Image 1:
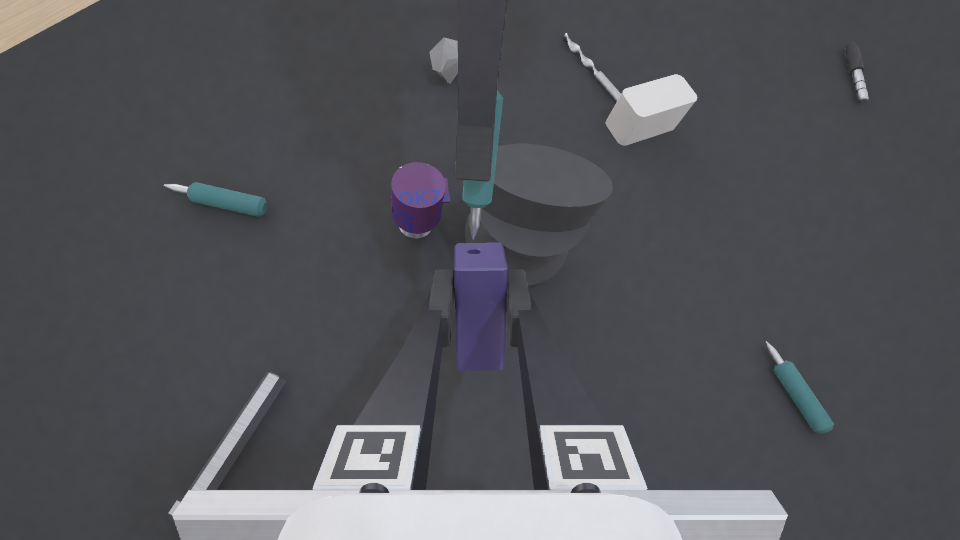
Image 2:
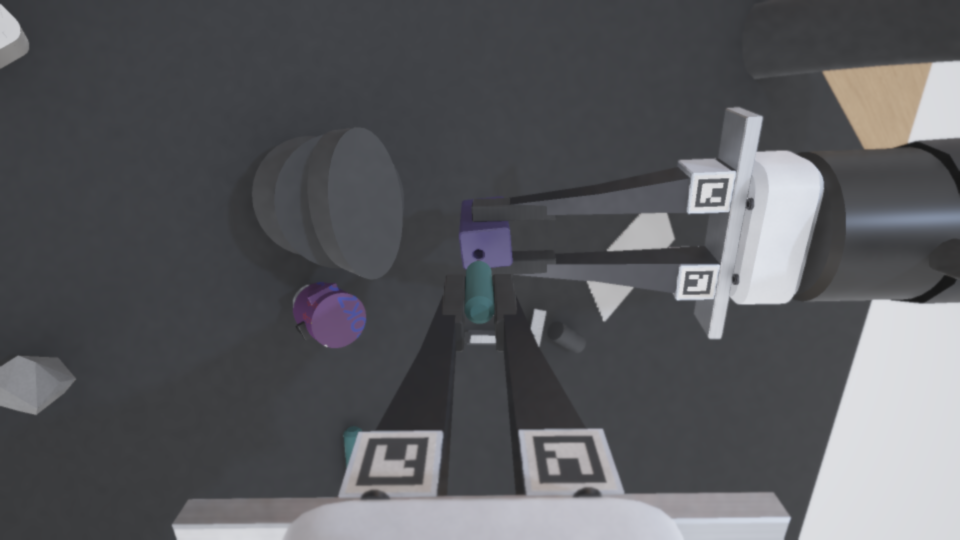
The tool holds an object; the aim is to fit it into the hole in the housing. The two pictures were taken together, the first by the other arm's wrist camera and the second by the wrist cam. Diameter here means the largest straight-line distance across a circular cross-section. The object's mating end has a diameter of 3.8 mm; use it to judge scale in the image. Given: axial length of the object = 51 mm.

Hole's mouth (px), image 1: (474, 250)
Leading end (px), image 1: (473, 239)
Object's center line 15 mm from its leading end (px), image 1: (476, 200)
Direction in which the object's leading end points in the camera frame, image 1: [-0.10, 0.88, 0.47]
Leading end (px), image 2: (478, 259)
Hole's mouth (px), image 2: (478, 254)
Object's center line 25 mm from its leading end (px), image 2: (478, 282)
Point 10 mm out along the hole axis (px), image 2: (478, 264)
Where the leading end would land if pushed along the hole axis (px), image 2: (478, 255)
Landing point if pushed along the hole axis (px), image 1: (473, 250)
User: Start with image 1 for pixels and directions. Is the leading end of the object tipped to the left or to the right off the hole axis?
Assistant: Left
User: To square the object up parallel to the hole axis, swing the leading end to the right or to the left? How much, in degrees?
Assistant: 5 degrees right
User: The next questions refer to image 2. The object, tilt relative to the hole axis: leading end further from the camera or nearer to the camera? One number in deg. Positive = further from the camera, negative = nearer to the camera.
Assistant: 5
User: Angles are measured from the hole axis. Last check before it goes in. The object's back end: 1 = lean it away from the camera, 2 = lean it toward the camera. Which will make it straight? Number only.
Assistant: 1
